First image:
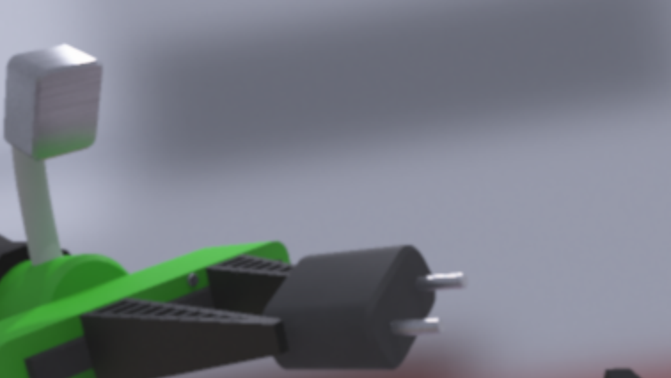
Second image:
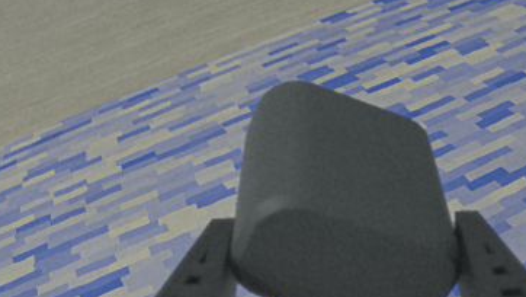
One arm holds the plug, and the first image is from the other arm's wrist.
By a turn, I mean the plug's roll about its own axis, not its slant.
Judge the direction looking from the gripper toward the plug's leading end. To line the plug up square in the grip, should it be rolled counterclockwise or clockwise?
counterclockwise
